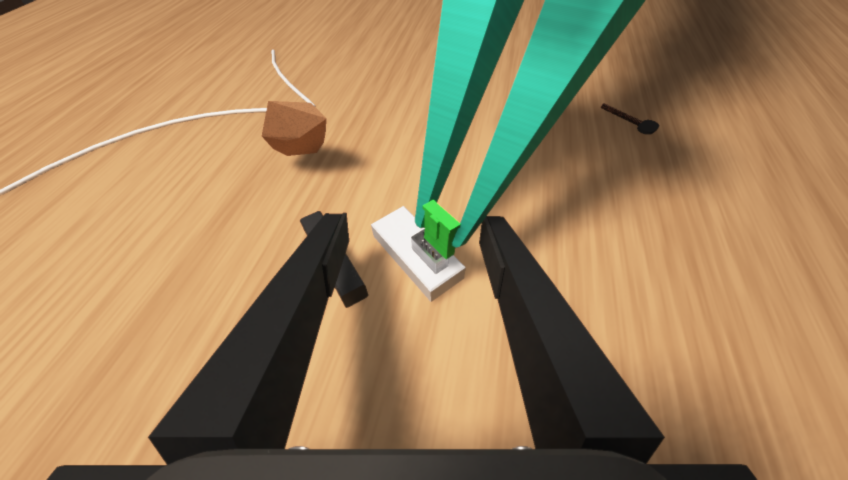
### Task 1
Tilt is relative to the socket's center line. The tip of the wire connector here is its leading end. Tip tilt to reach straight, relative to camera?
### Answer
3.6° away from the camera.
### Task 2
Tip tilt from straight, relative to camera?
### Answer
3.6° toward the camera.
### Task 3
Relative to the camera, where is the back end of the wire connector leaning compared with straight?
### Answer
Away from the camera
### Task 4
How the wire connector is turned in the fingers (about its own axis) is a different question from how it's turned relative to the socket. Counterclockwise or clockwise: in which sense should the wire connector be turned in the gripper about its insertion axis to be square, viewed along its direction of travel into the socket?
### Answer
Counterclockwise
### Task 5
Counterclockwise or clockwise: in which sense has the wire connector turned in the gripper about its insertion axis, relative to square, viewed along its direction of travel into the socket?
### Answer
Clockwise
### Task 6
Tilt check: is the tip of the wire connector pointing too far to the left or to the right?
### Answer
left
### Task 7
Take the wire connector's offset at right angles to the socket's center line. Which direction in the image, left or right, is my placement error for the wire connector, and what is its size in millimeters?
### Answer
Right, 4.1 mm
